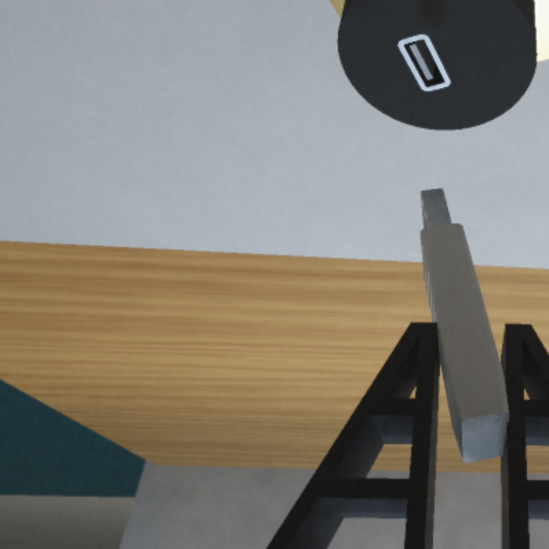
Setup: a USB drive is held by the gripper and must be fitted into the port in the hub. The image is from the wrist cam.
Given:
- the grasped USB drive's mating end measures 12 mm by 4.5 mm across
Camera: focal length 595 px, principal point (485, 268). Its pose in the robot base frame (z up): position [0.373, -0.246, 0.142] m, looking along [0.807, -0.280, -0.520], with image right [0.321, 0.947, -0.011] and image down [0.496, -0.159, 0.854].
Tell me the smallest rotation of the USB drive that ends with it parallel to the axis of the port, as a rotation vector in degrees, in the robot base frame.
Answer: [16, 7, 0]

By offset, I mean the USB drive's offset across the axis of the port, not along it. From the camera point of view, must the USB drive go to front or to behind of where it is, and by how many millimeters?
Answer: To front, 7.6 mm

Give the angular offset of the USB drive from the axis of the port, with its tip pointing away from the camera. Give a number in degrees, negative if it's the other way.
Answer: 14

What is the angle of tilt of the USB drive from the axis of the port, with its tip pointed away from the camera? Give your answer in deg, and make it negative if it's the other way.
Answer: 14

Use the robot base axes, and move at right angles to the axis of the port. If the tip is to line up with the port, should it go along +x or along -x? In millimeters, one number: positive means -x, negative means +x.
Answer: 8.7

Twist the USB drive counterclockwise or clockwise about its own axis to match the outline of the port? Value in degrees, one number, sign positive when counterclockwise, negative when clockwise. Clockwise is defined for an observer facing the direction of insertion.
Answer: 20

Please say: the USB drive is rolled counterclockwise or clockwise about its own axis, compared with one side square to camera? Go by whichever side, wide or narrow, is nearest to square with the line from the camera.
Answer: clockwise

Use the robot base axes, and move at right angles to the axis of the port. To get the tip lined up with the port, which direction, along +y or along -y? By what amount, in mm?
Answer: -y, 0.3 mm

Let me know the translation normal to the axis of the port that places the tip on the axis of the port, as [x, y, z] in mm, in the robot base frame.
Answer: [-8.7, -0.3, 0.0]

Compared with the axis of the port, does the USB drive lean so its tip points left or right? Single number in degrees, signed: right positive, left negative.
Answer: -11

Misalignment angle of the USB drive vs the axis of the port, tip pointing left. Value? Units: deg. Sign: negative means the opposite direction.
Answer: 11

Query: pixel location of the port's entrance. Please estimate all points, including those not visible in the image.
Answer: (425, 64)

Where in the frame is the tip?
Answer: (433, 212)

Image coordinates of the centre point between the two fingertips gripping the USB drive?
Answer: (470, 341)

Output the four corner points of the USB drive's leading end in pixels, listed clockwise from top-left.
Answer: (419, 189), (443, 187), (445, 232), (424, 235)

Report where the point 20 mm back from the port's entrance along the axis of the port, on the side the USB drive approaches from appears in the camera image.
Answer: (418, 131)

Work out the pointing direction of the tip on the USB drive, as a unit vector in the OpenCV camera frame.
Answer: [-0.21, -0.71, 0.67]

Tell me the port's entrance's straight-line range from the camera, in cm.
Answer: 13.8 cm

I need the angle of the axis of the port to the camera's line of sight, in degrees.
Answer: 40°

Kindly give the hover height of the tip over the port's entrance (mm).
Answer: 33.9 mm

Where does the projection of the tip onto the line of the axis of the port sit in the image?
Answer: (413, 185)

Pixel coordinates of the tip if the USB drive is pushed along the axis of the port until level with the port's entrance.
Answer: (441, 93)

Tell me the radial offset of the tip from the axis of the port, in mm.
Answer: 8.7 mm
